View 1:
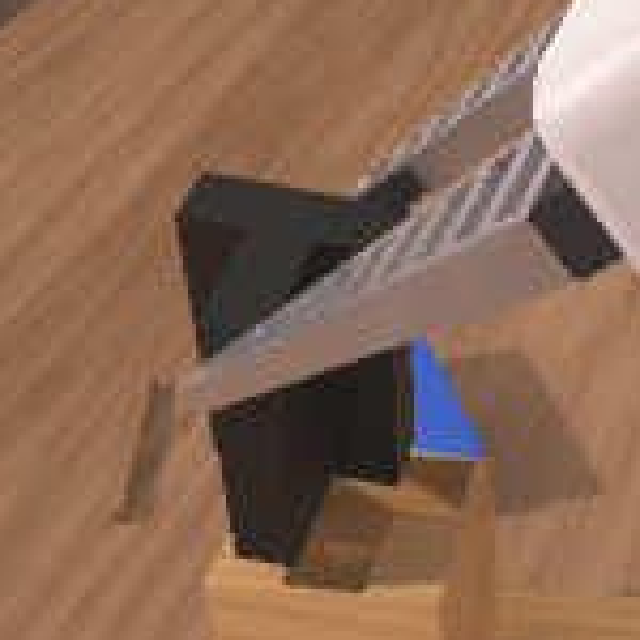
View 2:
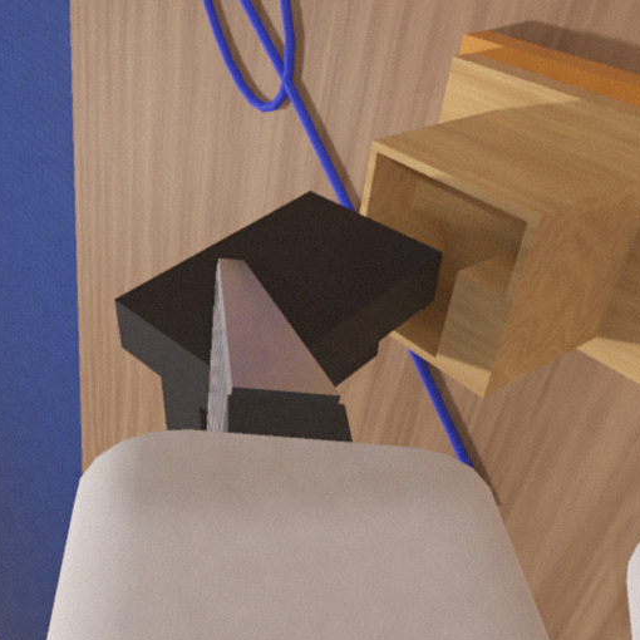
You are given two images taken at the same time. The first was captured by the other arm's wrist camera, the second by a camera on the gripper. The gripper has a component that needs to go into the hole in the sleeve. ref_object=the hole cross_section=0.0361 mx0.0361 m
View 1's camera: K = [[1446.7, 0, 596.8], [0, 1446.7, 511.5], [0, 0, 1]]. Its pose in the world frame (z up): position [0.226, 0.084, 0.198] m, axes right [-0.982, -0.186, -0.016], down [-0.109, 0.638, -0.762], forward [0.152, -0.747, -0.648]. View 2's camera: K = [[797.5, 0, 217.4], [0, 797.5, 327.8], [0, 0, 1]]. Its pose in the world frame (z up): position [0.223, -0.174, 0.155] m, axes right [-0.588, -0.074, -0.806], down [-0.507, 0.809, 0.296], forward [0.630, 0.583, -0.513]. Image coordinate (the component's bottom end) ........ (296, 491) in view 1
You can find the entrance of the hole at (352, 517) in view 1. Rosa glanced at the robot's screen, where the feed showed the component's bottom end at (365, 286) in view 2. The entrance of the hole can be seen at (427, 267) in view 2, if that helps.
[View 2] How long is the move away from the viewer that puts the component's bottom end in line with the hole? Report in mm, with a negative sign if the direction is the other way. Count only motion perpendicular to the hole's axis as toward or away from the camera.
-8.5

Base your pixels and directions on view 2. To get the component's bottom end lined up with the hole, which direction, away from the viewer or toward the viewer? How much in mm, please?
8.5 mm toward

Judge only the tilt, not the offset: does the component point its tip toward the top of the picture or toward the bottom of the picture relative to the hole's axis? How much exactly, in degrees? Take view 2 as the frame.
10 deg up

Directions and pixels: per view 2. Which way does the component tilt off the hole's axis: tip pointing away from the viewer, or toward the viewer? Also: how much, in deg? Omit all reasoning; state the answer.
0 deg

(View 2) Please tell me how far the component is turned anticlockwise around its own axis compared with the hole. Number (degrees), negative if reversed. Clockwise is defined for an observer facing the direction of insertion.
-1
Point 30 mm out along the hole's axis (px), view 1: (328, 374)
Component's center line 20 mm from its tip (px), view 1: (287, 406)
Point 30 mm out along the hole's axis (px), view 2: (315, 310)
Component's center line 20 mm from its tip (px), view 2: (299, 331)
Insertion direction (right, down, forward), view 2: [0.81, -0.30, 0.51]
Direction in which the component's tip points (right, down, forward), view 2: [0.73, -0.46, 0.51]
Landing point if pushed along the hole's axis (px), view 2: (396, 274)
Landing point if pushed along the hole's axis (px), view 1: (304, 532)

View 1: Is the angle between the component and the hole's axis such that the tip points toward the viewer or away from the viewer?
Away

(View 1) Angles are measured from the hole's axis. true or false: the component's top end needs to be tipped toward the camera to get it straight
false

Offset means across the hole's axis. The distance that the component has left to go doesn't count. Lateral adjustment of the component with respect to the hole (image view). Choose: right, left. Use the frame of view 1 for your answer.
Right

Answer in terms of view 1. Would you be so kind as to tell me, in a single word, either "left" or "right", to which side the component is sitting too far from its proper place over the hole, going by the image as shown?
left
